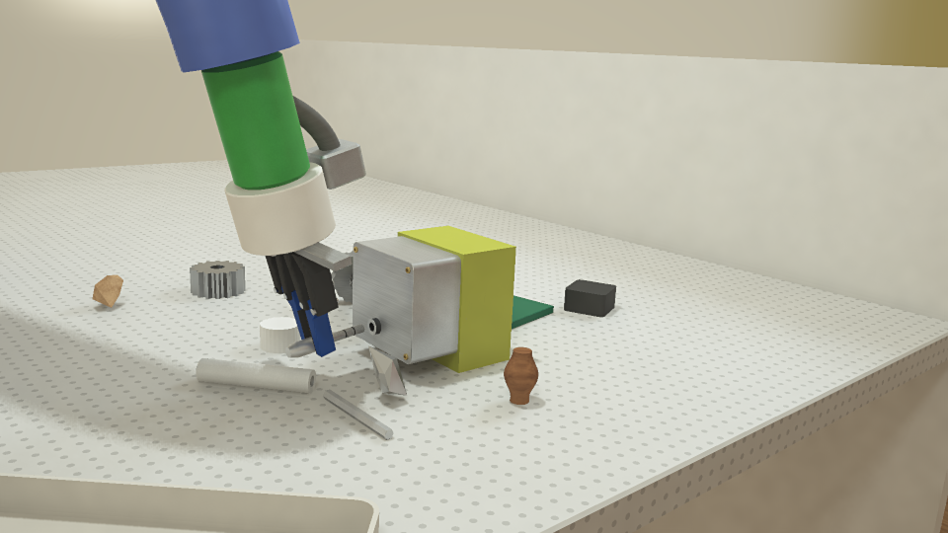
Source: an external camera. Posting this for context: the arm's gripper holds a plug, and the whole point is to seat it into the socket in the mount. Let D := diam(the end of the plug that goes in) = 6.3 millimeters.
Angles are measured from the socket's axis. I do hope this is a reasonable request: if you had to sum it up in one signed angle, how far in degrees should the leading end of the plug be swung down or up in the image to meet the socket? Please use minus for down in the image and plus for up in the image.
-6°
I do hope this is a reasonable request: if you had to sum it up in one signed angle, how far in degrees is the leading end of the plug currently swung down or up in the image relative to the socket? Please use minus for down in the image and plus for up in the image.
+6°
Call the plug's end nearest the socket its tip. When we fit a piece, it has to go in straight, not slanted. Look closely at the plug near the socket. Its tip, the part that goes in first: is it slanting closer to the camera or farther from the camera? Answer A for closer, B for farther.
B
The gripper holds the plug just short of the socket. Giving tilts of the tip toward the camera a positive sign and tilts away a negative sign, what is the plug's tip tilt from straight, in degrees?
-3°
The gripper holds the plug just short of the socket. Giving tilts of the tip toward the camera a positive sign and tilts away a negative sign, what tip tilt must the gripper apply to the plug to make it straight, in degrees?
+3°
